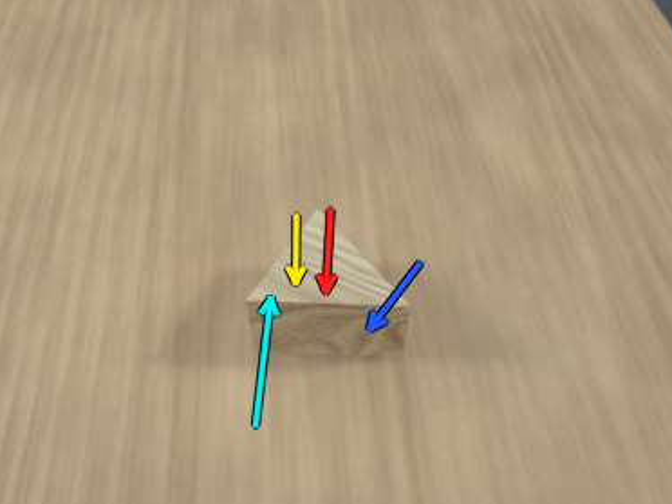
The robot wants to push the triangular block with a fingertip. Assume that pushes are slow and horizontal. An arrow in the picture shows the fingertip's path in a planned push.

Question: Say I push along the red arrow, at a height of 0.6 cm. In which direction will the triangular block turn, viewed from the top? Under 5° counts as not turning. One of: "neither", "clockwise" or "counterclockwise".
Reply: counterclockwise
